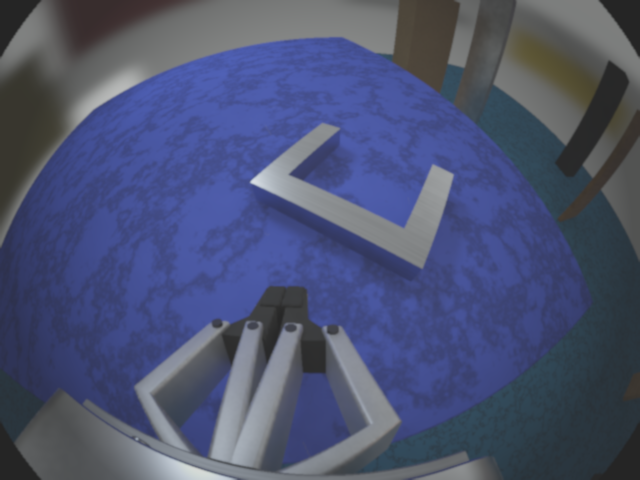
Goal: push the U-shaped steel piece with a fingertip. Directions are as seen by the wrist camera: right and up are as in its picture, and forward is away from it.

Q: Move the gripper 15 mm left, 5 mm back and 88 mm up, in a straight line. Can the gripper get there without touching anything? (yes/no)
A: yes

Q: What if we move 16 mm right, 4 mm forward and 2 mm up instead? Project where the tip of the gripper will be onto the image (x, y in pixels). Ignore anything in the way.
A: (318, 297)

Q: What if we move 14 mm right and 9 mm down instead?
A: (314, 320)

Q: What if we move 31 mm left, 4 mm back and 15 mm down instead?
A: (233, 327)

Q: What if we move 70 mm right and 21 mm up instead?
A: (417, 263)
